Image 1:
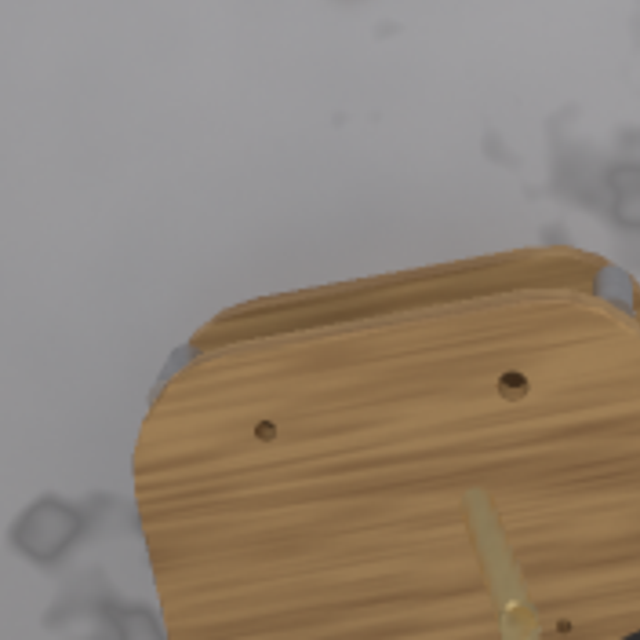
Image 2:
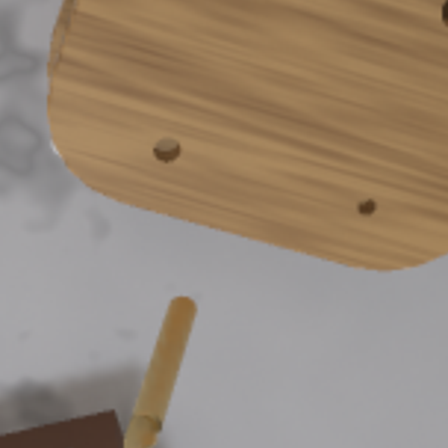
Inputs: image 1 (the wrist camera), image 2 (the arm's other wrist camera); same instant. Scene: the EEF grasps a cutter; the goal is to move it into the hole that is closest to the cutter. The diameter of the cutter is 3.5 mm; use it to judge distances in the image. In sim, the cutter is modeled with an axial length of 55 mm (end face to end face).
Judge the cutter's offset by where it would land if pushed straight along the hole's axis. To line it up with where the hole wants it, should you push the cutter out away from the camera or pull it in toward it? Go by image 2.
Pull in
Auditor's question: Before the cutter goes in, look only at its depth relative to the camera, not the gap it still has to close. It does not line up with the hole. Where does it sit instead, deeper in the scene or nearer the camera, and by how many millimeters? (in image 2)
Deeper in the scene, 4.5 mm
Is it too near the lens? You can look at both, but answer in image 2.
No
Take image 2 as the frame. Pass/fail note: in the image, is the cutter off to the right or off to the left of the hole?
Off to the left
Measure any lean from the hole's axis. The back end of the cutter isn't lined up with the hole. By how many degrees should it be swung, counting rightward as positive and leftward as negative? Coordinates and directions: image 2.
+13.6°
